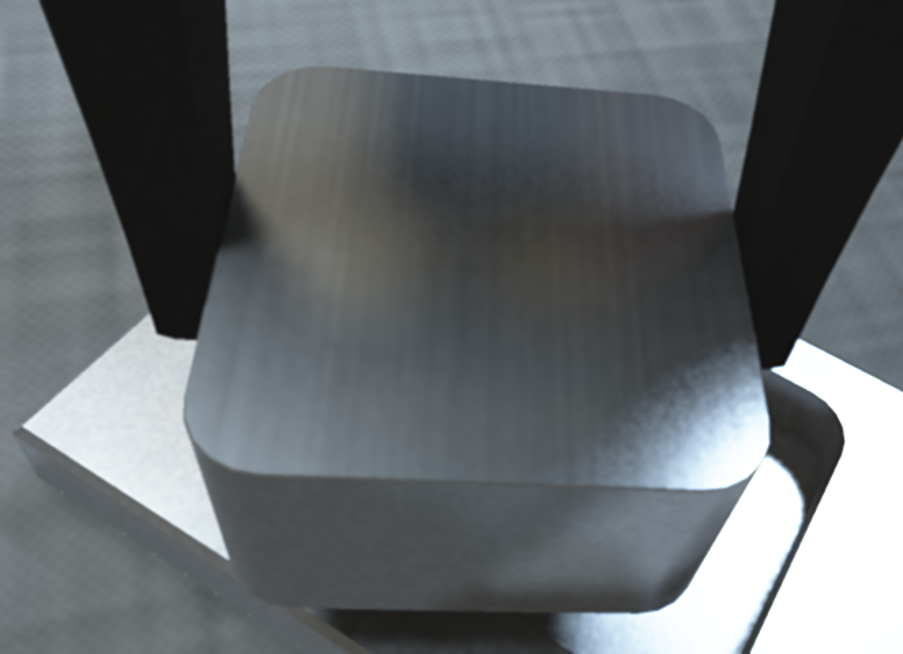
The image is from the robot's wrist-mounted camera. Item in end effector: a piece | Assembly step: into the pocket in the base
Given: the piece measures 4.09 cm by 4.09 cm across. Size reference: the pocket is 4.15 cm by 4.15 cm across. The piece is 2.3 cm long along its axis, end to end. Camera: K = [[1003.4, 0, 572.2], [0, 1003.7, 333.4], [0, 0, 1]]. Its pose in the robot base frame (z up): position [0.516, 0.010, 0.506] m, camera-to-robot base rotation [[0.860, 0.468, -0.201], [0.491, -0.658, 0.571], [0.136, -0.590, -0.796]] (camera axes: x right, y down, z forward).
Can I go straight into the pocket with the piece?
No. Roll the piece 32° clockwise, as seen from its tail end. Shift the piece 16 mm right and 4 mm away from the camera. Then guide it straight in.

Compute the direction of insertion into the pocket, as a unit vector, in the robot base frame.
[0.00, 0.00, -1.00]

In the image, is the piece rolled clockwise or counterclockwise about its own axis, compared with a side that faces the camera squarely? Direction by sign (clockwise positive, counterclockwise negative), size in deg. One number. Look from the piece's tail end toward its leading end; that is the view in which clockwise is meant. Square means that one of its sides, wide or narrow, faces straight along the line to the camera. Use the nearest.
-4

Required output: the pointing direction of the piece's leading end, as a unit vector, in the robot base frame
[0.00, 0.00, -1.00]

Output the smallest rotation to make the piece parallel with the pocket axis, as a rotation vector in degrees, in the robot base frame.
[0, 0, 0]

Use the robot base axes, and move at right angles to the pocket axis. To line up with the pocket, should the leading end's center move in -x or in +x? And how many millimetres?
13 mm +x

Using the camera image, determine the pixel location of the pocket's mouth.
x=619, y=459

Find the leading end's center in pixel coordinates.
x=474, y=406

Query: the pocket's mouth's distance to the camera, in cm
10.8 cm

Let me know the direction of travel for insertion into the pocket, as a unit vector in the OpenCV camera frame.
[-0.14, 0.59, 0.80]

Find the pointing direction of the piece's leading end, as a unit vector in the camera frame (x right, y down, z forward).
[-0.14, 0.59, 0.80]

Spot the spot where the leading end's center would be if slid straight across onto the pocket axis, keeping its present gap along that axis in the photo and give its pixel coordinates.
x=637, y=409

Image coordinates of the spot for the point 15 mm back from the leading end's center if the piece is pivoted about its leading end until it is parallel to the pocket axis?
x=484, y=312

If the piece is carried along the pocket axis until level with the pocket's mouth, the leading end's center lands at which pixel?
x=468, y=457

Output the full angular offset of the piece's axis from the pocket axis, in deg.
0
